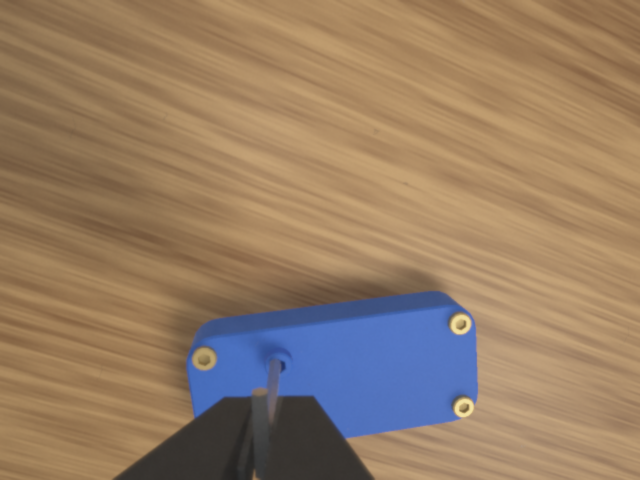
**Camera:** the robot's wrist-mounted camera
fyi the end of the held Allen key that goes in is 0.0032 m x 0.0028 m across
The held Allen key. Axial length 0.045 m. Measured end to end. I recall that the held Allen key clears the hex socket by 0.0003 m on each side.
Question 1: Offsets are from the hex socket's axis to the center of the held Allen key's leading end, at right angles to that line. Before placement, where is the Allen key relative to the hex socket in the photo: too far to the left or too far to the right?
It's too far to the left.
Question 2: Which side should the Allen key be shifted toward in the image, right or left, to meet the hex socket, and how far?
Right, 0.8 mm
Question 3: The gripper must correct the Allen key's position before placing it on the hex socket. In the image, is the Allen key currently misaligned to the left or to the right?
To the left
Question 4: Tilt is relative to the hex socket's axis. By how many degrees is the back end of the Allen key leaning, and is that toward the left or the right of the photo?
5°, toward the left.
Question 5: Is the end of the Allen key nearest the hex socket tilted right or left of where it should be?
right
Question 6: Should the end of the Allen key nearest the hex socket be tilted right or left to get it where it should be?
left
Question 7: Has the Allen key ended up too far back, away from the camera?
No
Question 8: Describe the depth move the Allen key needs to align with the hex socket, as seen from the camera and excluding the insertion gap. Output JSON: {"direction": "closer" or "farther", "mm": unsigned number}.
{"direction": "farther", "mm": 1.1}
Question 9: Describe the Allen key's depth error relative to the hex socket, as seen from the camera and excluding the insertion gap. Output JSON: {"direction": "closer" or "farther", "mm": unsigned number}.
{"direction": "closer", "mm": 1.1}
